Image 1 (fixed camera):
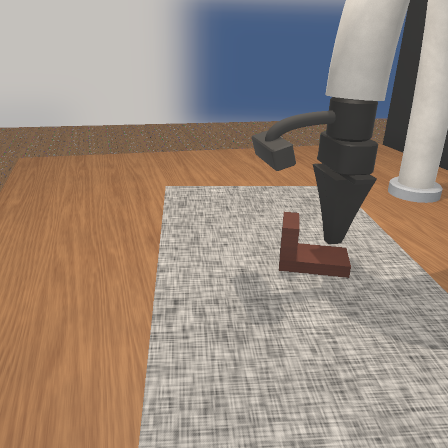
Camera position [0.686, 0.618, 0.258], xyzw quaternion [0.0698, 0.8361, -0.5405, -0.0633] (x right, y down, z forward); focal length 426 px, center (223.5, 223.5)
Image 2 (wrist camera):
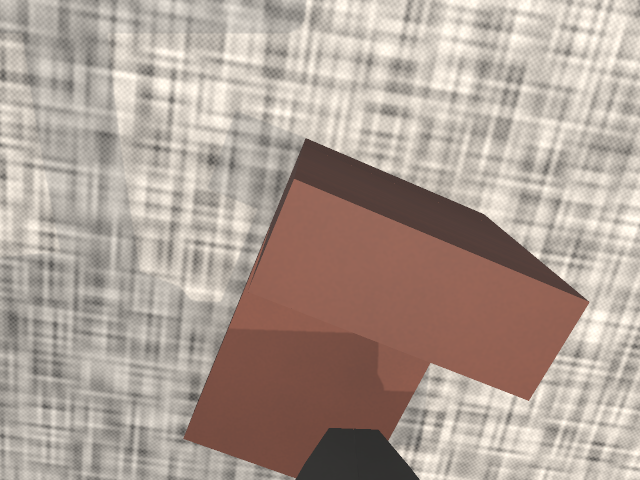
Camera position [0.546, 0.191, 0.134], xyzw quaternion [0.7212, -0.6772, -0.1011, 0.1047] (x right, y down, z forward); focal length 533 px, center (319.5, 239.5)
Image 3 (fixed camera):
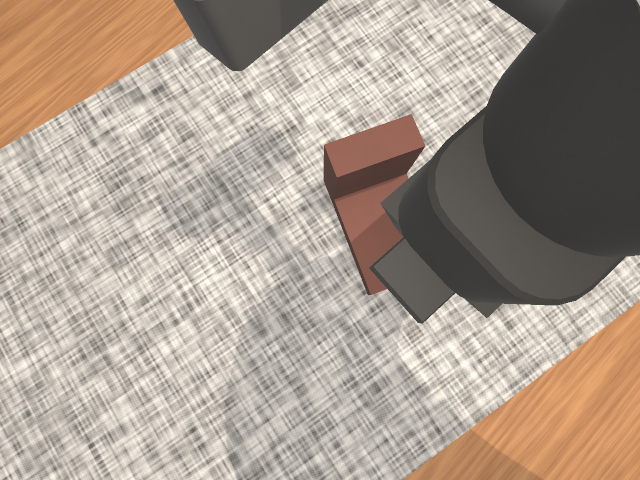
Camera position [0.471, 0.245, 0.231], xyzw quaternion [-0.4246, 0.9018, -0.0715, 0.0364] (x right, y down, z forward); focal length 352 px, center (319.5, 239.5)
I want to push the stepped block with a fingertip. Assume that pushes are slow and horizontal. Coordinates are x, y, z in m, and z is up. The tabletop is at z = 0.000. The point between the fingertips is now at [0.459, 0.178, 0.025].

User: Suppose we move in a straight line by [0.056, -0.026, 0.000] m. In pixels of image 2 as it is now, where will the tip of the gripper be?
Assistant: [494, 241]

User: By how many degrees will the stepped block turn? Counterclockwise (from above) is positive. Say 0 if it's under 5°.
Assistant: 21
